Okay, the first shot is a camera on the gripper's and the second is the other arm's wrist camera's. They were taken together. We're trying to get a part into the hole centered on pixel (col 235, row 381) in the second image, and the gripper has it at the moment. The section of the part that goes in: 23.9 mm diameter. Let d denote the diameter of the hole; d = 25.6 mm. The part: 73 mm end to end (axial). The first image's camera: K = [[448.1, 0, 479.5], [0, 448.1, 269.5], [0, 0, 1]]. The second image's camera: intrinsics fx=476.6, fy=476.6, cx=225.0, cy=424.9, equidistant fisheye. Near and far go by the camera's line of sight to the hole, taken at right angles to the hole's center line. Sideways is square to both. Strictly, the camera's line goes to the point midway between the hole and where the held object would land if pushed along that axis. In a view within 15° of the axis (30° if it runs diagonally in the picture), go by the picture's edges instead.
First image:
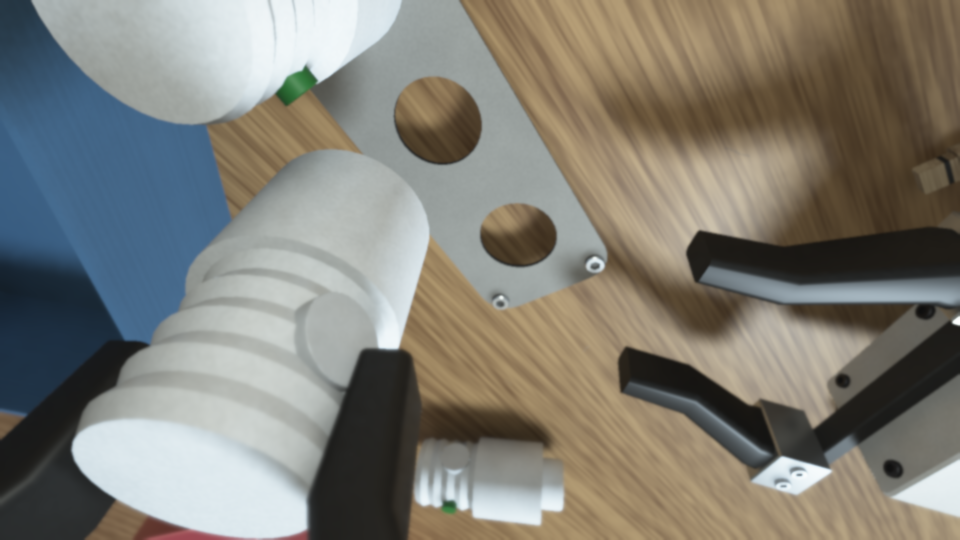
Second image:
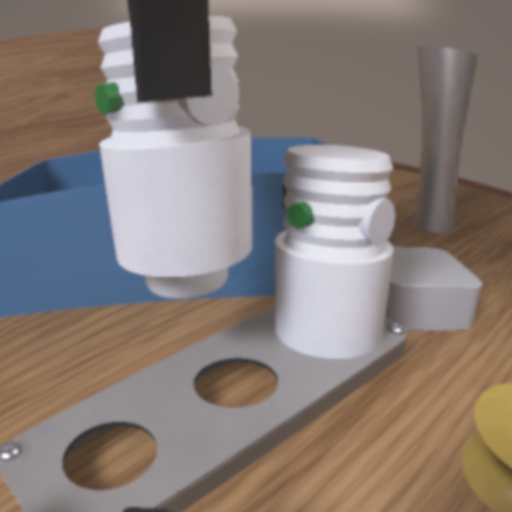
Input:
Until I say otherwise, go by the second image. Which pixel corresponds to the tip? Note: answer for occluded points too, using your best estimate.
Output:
[187, 280]
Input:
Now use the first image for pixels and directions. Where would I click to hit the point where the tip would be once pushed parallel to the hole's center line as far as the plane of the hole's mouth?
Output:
[392, 157]
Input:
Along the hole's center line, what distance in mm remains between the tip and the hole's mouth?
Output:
27.8 mm
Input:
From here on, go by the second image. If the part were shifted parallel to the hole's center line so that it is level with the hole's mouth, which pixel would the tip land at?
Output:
[194, 359]
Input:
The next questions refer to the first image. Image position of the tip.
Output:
[362, 203]
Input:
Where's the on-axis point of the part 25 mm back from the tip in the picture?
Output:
[328, 262]
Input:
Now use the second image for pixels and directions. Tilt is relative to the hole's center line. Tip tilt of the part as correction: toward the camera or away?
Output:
As correction, the tip should be tilted 3° toward the camera.
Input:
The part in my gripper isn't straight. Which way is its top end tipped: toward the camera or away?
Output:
Toward the camera.
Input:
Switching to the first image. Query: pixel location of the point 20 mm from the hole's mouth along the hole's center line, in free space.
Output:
[421, 152]
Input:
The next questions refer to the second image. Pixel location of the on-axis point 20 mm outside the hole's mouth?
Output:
[233, 322]
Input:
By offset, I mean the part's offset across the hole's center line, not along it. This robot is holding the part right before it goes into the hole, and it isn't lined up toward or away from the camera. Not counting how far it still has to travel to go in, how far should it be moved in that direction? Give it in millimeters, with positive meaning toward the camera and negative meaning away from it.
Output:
+13.8 mm
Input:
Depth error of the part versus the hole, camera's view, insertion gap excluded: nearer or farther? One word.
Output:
farther
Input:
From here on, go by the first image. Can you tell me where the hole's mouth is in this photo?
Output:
[437, 123]
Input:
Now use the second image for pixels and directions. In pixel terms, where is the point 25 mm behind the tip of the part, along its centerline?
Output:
[179, 198]
